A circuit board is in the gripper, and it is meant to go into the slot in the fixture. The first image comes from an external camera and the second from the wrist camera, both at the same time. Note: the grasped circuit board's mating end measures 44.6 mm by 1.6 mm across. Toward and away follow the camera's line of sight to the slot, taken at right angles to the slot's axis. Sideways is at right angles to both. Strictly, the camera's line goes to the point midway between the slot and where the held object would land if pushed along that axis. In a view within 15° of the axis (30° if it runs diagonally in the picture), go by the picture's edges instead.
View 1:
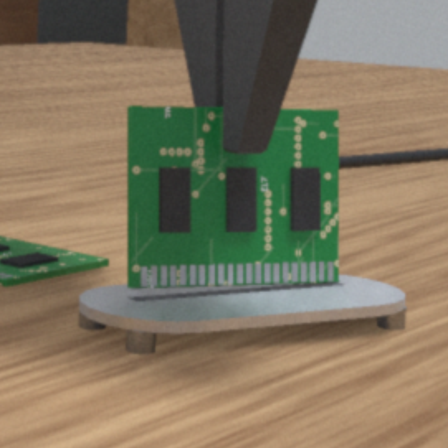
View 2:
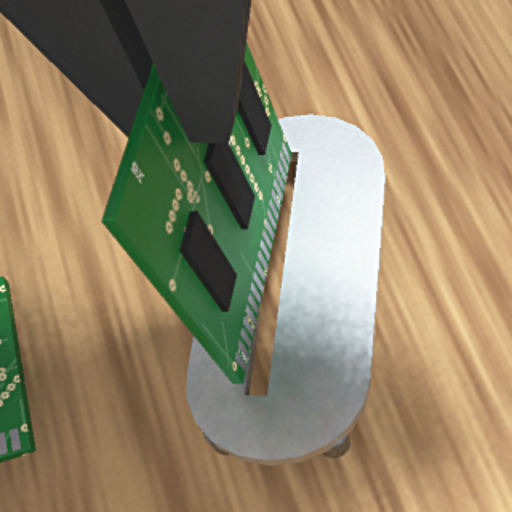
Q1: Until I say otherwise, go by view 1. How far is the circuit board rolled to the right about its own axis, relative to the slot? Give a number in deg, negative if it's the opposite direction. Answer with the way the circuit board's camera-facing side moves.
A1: -3
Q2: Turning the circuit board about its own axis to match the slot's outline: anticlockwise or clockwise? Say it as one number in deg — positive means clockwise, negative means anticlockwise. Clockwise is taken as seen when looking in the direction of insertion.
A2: -3
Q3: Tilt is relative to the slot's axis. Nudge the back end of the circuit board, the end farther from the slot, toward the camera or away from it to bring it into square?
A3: Toward the camera
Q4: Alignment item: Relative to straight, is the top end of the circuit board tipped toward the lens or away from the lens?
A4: The top end is tipped 7° away from the lens.
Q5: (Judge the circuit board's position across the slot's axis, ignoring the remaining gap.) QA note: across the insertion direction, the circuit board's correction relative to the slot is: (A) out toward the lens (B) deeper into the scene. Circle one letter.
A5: A
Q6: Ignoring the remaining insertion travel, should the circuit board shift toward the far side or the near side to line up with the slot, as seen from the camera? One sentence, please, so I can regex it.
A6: It should shift toward the near side.
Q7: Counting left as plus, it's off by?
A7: 1 mm
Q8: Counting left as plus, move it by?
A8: -1 mm
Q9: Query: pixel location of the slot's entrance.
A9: (239, 291)
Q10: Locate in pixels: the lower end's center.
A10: (236, 285)
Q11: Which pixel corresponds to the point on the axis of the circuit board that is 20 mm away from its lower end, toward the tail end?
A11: (236, 177)
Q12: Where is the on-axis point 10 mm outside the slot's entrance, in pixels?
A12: (242, 238)
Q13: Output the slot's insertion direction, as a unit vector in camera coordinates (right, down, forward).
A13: [-0.03, 0.99, 0.11]
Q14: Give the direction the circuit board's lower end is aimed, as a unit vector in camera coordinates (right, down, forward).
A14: [0.00, 1.00, -0.02]
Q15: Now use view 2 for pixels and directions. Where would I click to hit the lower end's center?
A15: (265, 261)
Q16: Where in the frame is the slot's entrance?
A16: (273, 265)
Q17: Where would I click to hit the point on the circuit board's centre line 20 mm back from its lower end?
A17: (208, 158)
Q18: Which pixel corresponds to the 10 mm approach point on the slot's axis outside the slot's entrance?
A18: (258, 220)
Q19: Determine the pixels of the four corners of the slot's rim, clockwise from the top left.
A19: (279, 151), (298, 152), (267, 395), (244, 395)
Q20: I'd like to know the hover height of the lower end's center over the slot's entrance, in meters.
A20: 0.001 m
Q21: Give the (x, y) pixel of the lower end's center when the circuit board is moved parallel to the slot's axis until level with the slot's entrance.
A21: (266, 264)
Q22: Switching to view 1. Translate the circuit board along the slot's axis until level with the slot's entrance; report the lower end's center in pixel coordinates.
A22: (235, 289)
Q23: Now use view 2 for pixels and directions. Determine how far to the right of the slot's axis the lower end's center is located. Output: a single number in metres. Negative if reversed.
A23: -0.001
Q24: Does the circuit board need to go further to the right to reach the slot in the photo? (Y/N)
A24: Y
